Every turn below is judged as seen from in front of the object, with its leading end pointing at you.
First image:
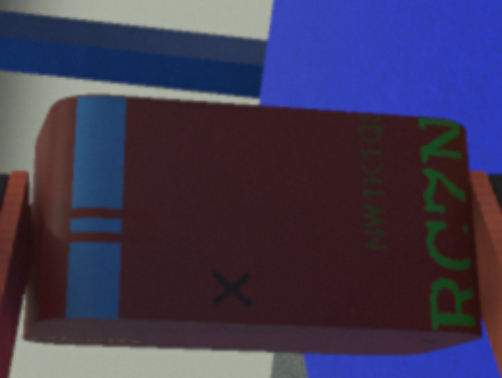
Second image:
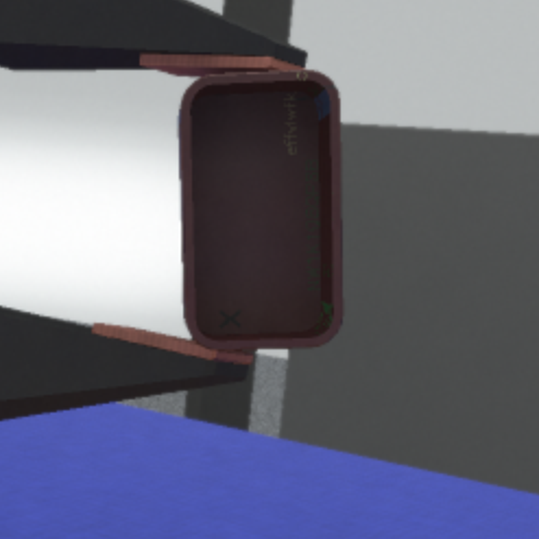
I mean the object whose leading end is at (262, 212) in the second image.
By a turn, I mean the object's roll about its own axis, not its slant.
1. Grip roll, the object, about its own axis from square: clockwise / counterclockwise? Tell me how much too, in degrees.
Counterclockwise, 12 deg
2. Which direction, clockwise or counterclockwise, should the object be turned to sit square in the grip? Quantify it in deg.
Clockwise, 12 deg
